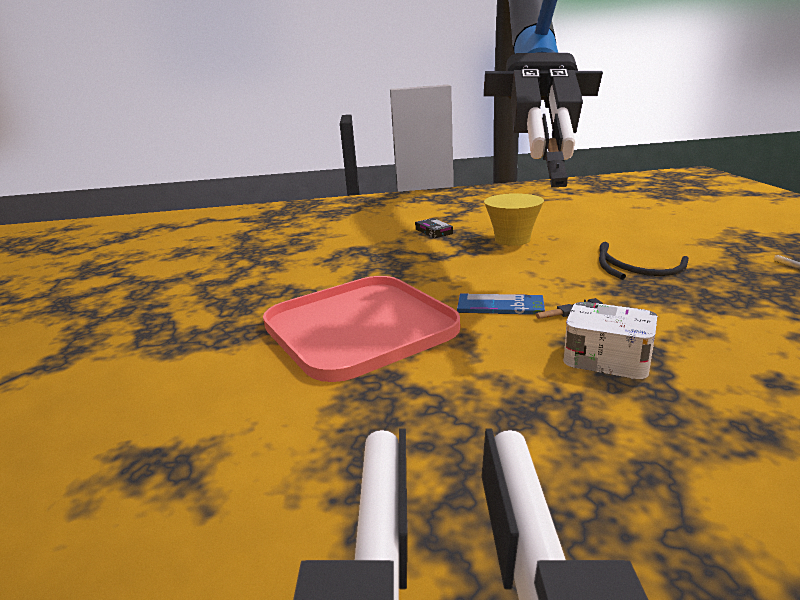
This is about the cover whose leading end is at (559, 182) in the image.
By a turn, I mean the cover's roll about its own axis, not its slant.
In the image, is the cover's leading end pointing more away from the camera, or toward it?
toward

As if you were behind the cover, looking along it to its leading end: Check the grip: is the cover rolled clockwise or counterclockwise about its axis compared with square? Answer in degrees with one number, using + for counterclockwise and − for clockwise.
-6
